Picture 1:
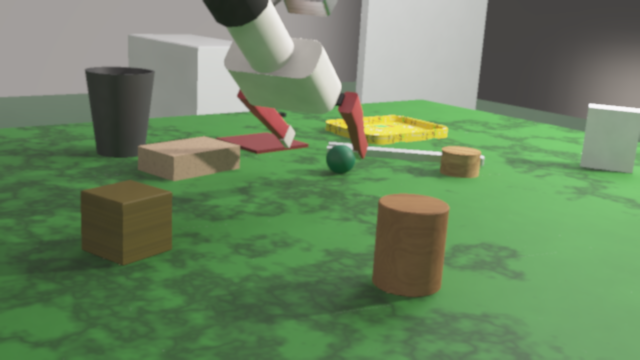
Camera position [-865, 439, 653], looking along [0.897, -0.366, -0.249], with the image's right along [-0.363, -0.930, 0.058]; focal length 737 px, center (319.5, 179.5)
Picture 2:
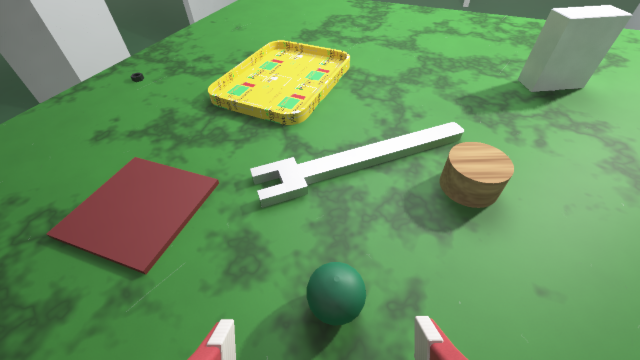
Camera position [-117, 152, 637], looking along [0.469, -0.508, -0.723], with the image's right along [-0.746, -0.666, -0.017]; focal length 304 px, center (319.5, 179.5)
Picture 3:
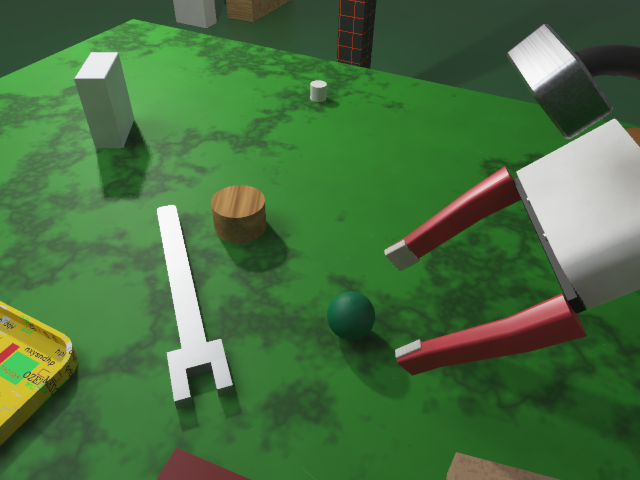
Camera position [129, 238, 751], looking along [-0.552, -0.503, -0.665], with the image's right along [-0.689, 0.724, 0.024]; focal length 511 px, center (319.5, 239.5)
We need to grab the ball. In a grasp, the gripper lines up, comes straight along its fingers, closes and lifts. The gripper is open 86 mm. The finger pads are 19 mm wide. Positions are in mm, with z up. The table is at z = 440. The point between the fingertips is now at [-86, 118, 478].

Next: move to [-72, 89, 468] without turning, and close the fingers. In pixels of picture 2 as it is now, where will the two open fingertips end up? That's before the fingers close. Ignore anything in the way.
[265, 286] and [414, 284]

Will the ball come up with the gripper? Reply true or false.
true
